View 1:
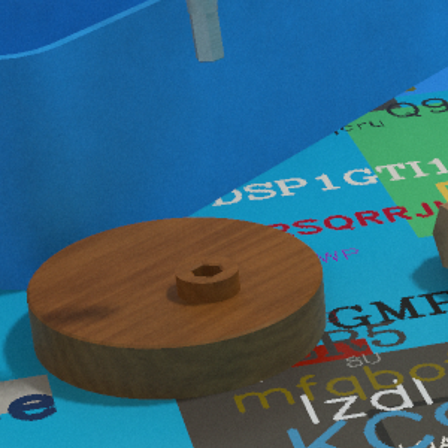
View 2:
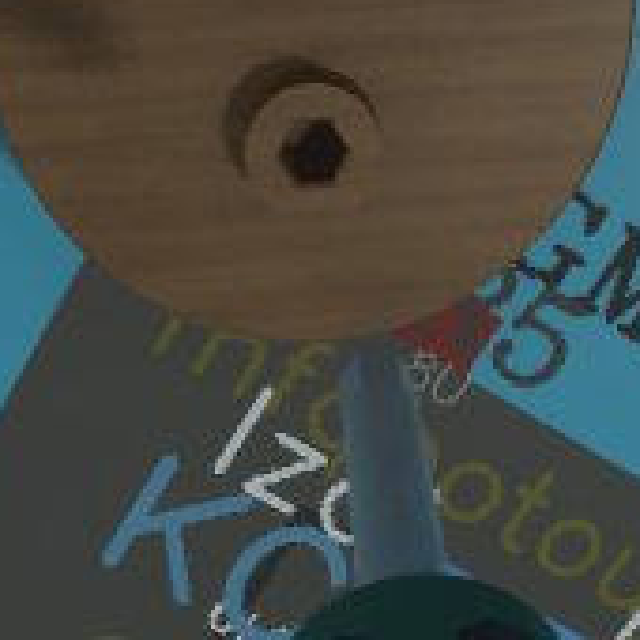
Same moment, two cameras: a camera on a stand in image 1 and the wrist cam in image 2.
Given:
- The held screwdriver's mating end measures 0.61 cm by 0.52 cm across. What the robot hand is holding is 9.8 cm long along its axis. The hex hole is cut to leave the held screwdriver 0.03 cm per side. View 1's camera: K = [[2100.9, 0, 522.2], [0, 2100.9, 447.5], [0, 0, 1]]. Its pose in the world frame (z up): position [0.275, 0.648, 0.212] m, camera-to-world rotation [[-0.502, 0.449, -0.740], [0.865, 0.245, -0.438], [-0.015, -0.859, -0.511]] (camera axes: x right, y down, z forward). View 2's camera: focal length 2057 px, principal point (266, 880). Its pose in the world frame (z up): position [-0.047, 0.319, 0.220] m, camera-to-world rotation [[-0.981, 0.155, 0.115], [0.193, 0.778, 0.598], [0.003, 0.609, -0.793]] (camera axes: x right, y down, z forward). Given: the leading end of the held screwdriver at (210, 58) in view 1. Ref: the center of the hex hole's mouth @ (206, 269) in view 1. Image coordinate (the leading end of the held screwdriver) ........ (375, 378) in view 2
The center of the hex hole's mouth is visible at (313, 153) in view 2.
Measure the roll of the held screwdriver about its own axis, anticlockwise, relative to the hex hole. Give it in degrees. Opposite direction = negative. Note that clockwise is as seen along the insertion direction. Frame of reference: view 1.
-4.5
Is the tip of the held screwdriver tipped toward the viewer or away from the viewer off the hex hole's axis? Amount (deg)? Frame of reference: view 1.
Toward, 3.6°
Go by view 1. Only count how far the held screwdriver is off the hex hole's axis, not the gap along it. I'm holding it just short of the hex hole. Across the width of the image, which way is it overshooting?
To the right.
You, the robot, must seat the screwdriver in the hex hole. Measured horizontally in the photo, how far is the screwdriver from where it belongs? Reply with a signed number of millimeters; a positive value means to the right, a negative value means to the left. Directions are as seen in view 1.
+5.0 mm
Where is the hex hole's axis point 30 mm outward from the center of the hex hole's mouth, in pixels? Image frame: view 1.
(193, 137)
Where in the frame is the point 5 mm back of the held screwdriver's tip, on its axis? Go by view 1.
(206, 34)
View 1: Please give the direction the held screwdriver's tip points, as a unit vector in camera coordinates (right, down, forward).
[0.08, 0.88, 0.46]
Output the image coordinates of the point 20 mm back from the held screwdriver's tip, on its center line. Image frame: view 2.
(388, 470)
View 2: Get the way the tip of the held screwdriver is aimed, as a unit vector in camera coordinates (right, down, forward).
[0.00, -0.54, 0.84]
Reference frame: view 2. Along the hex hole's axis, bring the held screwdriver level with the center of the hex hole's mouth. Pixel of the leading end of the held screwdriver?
(354, 182)
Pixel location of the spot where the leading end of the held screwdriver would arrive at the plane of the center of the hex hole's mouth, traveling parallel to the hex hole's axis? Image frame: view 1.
(230, 266)
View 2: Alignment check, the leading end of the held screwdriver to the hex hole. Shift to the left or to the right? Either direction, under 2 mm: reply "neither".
Left
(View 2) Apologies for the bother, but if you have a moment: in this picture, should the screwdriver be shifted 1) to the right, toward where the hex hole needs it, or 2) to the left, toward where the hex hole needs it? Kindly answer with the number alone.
2
